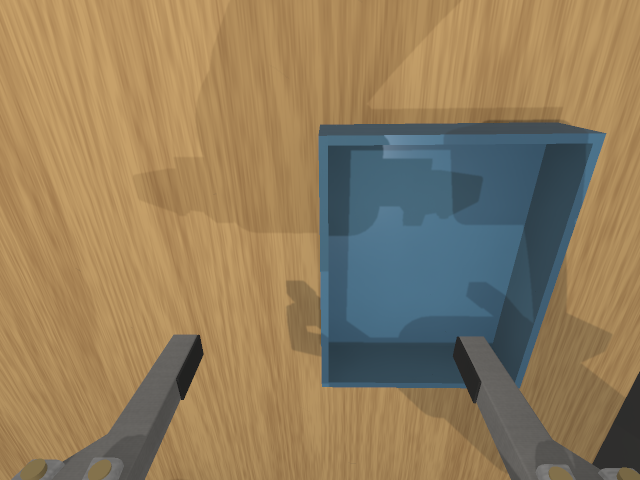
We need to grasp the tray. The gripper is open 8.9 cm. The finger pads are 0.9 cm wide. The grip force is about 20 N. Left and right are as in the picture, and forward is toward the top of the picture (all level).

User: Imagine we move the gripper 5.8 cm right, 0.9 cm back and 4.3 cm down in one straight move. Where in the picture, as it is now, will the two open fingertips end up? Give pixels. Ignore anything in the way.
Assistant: [355, 296] and [545, 297]

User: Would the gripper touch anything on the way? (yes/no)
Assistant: no
